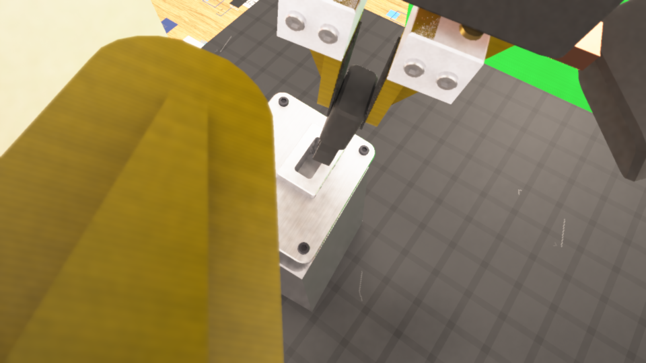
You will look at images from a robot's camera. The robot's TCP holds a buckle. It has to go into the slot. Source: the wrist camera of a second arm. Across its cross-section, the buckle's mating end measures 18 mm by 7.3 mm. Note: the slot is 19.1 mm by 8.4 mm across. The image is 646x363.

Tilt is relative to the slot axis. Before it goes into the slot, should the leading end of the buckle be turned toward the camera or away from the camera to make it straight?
away
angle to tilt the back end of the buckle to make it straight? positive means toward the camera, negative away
+4°
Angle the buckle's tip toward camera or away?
away
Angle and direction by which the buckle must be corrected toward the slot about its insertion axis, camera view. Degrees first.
12° clockwise
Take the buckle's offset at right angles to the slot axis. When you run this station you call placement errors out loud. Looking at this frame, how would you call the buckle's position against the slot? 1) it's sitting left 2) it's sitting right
2
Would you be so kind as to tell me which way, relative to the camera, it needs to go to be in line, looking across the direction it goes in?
Toward the camera
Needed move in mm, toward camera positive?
2.7 mm
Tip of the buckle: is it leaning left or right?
Left.
